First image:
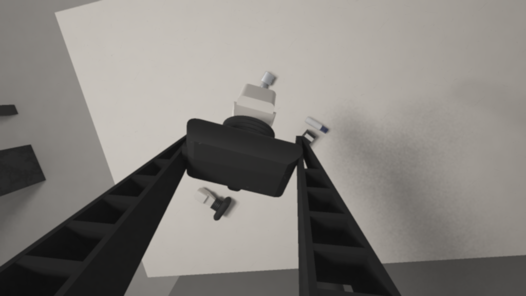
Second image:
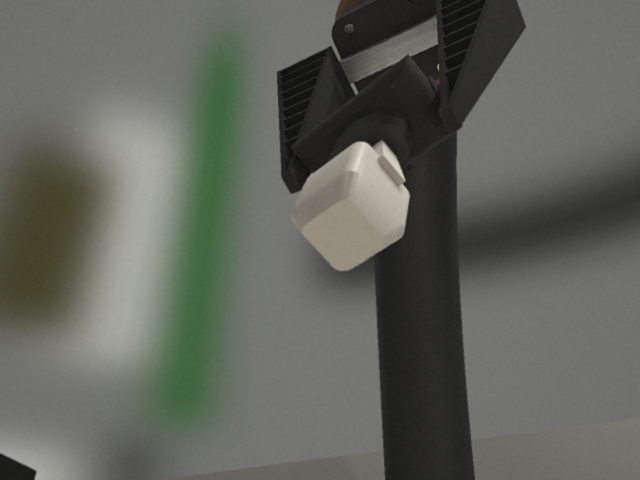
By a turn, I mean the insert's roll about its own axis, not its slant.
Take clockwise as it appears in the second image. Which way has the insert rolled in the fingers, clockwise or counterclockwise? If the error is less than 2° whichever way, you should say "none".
counterclockwise
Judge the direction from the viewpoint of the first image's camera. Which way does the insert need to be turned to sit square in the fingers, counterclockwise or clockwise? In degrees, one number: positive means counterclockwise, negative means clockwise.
14
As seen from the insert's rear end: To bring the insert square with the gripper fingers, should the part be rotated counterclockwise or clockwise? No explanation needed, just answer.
counterclockwise
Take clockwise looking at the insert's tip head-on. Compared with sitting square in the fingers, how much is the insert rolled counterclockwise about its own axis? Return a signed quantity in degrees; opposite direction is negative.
14
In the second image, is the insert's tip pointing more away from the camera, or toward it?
toward
